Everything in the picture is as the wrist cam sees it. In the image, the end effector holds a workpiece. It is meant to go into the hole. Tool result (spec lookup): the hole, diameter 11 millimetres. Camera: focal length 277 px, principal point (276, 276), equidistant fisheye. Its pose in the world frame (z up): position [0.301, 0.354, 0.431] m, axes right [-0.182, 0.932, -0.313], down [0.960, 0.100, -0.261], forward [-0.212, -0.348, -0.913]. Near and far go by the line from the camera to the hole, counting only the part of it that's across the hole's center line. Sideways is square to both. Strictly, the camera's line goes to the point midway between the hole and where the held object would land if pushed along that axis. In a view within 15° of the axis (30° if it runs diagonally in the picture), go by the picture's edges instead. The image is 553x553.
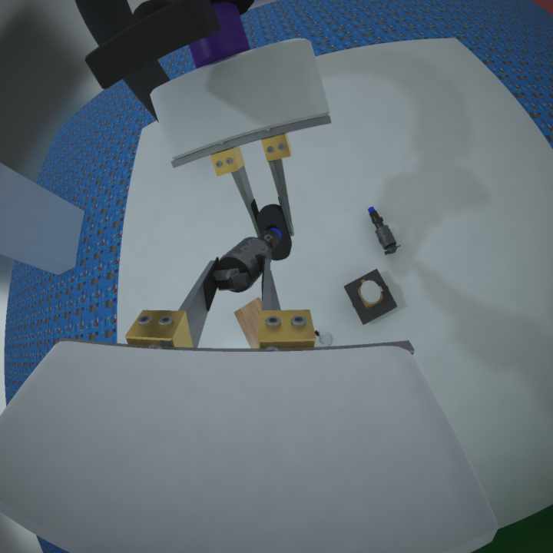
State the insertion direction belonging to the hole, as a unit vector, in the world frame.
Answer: [-0.63, -0.24, -0.74]

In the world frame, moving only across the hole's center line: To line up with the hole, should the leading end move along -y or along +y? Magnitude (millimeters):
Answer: 2.9 mm -y

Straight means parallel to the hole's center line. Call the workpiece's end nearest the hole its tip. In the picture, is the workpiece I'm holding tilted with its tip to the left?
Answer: No

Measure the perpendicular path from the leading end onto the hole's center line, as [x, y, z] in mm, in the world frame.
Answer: [1.2, -2.9, -0.1]

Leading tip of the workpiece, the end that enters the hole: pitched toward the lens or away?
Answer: Toward the lens

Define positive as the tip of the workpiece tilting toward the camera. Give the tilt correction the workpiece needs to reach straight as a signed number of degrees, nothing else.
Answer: -6

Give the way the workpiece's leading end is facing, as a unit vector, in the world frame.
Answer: [-0.66, -0.04, -0.75]
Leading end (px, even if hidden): (274, 234)
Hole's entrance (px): (272, 231)
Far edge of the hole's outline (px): (270, 237)
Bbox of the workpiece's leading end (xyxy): [268, 228, 281, 240]
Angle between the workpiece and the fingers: 20°
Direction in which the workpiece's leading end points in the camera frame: [0.32, -0.44, 0.84]
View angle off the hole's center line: 19°
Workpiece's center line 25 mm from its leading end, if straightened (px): (269, 246)
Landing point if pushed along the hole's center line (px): (276, 230)
